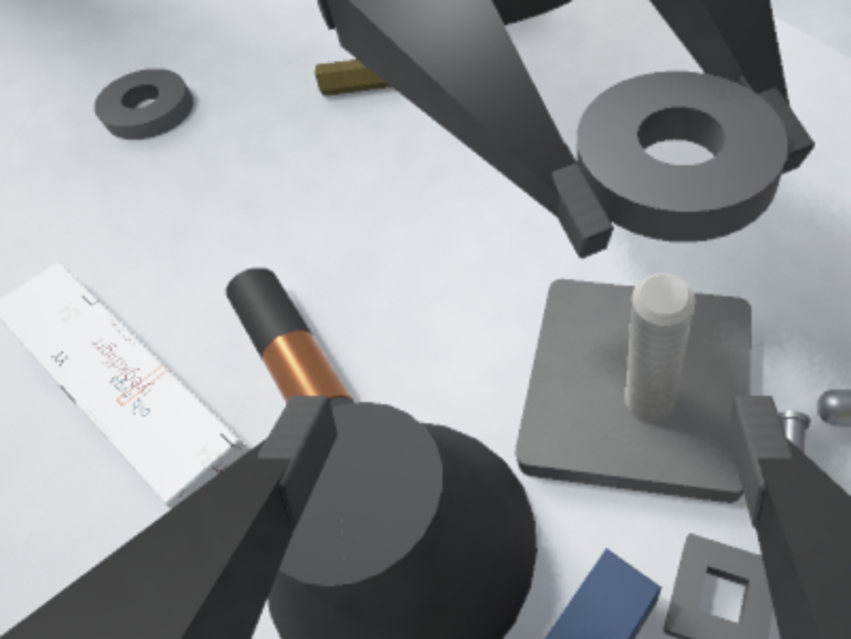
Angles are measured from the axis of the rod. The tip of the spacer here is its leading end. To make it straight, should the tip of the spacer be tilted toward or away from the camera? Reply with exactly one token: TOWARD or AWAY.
AWAY

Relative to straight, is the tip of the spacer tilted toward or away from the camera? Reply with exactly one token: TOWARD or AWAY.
TOWARD
